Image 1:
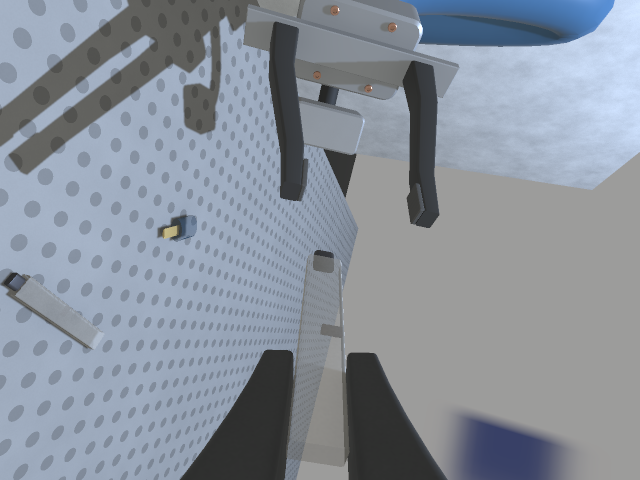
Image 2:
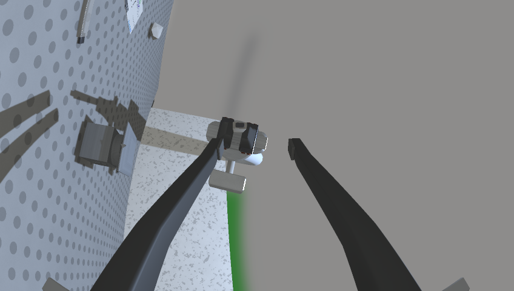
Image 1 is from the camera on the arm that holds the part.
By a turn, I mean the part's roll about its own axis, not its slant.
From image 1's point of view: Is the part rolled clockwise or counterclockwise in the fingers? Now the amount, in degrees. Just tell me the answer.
10 degrees clockwise

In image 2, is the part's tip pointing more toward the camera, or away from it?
toward

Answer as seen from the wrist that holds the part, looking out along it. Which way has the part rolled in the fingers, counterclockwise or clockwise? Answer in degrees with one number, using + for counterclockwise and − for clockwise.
-10

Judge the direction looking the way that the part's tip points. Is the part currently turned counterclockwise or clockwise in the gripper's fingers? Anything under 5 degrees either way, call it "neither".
clockwise
